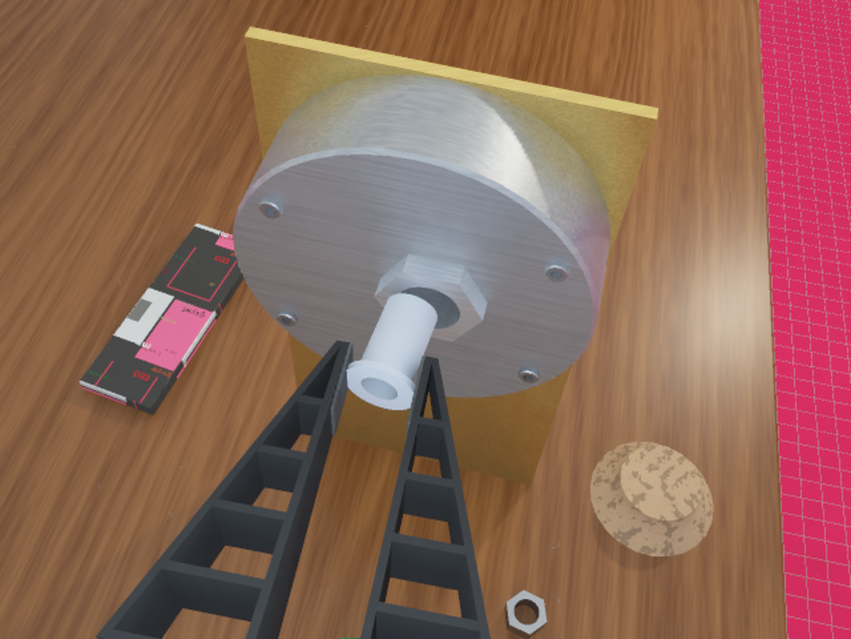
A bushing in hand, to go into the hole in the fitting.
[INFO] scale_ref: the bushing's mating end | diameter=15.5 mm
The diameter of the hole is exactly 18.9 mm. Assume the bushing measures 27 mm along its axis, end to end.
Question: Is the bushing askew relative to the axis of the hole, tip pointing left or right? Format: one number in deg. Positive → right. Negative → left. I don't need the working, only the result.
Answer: 4.0
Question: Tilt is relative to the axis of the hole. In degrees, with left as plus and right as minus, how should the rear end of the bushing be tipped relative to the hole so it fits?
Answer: -4.0°
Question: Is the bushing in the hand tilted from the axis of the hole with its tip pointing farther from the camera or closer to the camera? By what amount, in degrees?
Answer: Closer, 2.7 deg
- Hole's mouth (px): (428, 308)
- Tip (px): (412, 310)
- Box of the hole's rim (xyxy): [396, 287, 459, 328]
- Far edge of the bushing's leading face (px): (408, 324)
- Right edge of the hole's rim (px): (459, 318)
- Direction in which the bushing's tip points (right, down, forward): [0.31, -0.78, 0.54]
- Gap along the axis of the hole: 1.8 mm
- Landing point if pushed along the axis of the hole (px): (413, 305)
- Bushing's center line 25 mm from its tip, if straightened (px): (389, 381)
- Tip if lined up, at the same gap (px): (426, 313)
